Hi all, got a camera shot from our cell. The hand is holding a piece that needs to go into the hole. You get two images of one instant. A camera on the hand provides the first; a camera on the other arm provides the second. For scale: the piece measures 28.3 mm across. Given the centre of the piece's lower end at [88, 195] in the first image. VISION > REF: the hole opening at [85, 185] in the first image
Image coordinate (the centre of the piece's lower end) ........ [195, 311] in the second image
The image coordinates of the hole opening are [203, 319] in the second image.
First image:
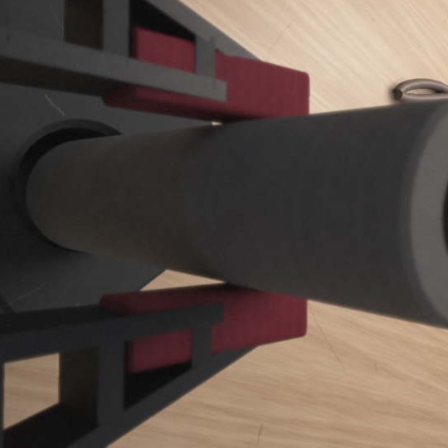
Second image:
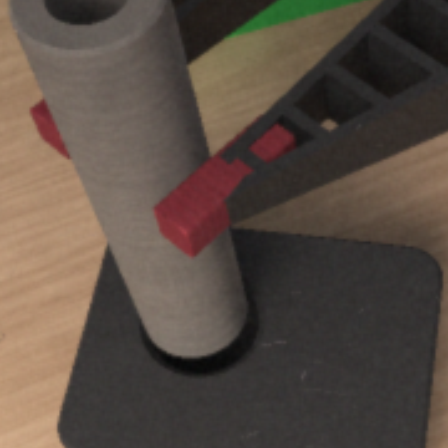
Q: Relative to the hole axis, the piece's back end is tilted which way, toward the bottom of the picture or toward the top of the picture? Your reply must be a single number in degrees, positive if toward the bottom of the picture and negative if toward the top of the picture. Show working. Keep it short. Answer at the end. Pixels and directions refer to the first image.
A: Tip at [88, 195]
50 mm back along its center line: [193, 200]
If it were straight, that would be at [192, 191]
The difference has a component of 9.0 px toward the bottom of the picture
At about 5.08 px/mm, that's 9.0 / 5.08 = 1.8 mm
Its back end leans asin(1.8 / 50) = 2° that way, so its tip points toward the top of the picture
=> 2
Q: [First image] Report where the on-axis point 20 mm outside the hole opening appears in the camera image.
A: [120, 183]
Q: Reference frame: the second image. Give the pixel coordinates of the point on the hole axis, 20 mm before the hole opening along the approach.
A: [192, 283]
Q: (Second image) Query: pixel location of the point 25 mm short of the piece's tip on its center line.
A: [178, 262]
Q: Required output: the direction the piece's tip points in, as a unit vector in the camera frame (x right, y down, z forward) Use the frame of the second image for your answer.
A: [0.02, 0.48, 0.88]
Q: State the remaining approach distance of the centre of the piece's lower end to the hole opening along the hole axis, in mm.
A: 2.0 mm
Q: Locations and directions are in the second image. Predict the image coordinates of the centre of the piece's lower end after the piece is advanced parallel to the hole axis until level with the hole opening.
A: [196, 314]
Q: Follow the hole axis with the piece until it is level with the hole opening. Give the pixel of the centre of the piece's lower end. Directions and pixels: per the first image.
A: [85, 195]
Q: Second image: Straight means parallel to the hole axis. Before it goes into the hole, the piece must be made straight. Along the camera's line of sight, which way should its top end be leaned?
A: Toward the camera
